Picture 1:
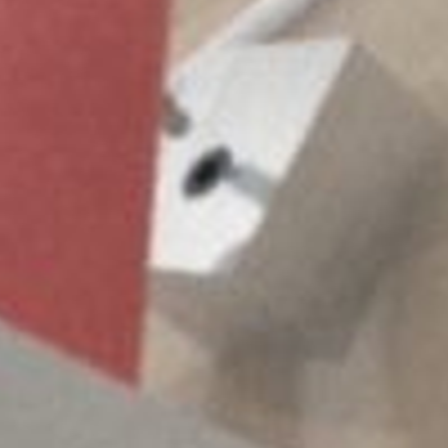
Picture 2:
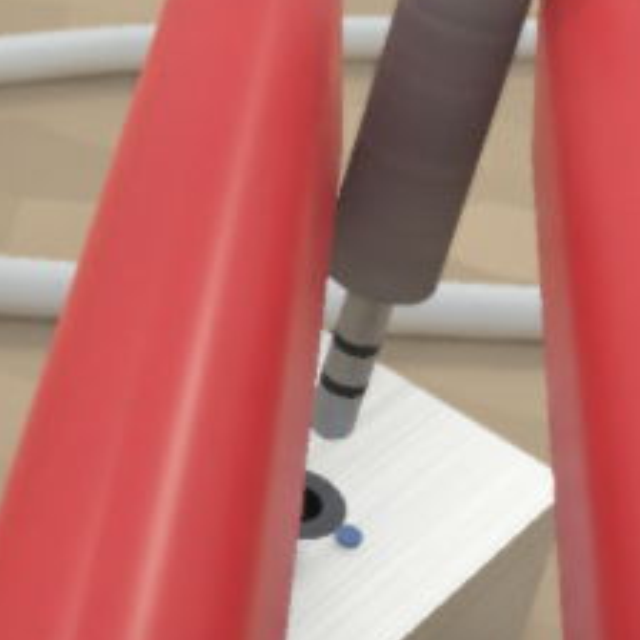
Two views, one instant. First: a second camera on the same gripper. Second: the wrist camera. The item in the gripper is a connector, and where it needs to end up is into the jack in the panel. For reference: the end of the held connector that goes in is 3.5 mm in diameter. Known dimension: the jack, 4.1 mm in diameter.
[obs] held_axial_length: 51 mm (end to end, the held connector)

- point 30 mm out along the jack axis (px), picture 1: x=24, y=10
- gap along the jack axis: 5.6 mm
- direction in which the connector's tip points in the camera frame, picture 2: [-0.27, 0.89, 0.36]
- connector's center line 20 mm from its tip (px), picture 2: x=402, y=196
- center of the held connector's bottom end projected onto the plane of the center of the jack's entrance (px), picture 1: x=215, y=158
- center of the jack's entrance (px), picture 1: x=207, y=172
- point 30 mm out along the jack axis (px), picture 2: x=387, y=147
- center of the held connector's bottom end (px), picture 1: x=183, y=130
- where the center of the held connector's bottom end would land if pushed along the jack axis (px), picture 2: x=312, y=490
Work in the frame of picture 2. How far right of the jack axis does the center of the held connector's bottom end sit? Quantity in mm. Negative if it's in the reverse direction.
1.0
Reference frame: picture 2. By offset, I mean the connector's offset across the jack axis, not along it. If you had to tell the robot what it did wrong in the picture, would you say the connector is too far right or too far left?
I'd say it's too far right.
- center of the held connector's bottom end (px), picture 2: x=328, y=429
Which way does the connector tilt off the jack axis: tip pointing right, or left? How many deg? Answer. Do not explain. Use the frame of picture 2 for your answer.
2° left
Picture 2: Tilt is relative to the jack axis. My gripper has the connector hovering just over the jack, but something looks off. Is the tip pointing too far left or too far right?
Too far left.
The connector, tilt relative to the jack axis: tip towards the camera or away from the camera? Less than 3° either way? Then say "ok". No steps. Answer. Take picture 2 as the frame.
ok
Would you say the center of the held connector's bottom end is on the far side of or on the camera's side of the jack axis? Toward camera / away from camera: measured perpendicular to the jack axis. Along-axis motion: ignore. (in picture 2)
far side
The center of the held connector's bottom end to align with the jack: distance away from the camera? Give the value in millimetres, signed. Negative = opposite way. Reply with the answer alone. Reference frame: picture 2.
-1.8
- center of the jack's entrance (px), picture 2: x=295, y=502
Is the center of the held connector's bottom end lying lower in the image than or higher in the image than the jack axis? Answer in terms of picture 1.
higher
